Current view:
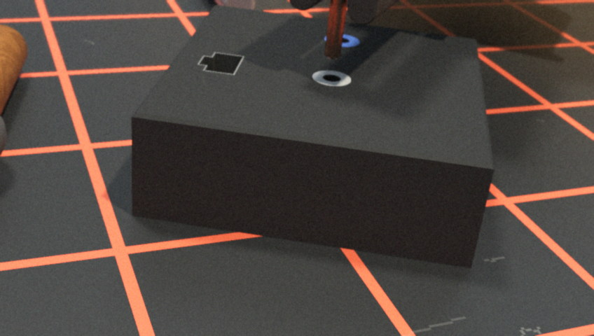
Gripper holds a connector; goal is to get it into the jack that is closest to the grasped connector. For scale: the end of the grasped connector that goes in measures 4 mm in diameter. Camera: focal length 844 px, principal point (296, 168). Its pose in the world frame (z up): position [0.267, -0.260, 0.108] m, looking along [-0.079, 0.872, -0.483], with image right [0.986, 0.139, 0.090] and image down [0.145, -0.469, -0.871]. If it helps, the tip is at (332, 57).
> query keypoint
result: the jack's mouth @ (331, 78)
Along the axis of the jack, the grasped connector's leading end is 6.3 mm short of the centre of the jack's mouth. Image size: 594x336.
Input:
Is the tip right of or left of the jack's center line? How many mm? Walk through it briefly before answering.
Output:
Tip at (332, 57), jack at (331, 78)
Gap along the axis ≈ 6.3 mm
Pushed straight in, it lands at (329, 80)
Its miss has a component of 2.0 px left
Scale that way ≈ 4.02 px/mm
Offset = 2.0 / 4.02 = 0.5 mm
=> left, 0.5 mm
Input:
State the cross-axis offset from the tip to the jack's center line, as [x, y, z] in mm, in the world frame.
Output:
[0.4, 1.8, 0.0]
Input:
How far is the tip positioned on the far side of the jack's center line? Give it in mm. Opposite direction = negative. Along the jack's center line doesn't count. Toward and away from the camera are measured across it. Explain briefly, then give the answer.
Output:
Tip at (332, 57), jack at (331, 78)
Gap along the axis ≈ 6.3 mm
Pushed straight in, it lands at (329, 80)
Its miss has a component of 2.8 px towards the camera
Scale that way ≈ 1.56 px/mm
Offset = 2.8 / 1.56 = 1.8 mm
=> -1.8
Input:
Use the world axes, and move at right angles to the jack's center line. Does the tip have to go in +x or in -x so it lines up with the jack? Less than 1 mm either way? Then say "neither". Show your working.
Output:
Move right ≈ 0.5 mm, along [1.00, 0.06, 0.00]
Move away from the camera ≈ 1.8 mm, along [-0.06, 1.00, 0.00]
x: 0.5 × 1.0 + 1.8 × -0.06 = 0.4 mm
=> neither
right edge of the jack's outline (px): (340, 79)
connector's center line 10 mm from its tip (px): (336, 18)
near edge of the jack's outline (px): (331, 81)
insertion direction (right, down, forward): [-0.09, 0.87, 0.48]
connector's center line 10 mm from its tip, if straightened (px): (336, 18)
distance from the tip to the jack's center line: 1.9 mm
